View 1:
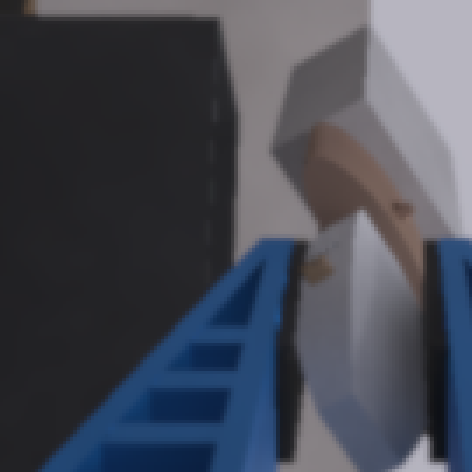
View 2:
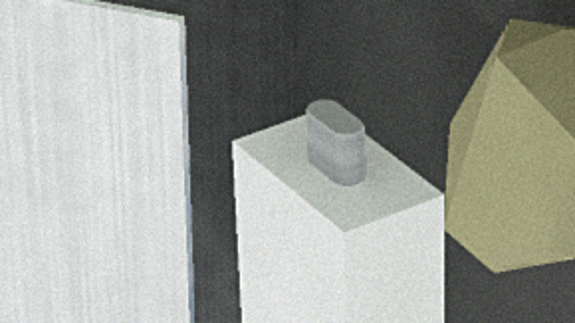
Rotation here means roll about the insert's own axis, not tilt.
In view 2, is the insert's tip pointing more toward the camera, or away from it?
Toward

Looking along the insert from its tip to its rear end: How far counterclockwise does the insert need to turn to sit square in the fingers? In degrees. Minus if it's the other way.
31

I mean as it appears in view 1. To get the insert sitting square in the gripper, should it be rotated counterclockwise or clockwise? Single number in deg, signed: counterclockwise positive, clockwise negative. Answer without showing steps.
-31

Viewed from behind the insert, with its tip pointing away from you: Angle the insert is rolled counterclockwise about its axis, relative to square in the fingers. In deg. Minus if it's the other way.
31

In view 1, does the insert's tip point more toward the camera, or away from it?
Away
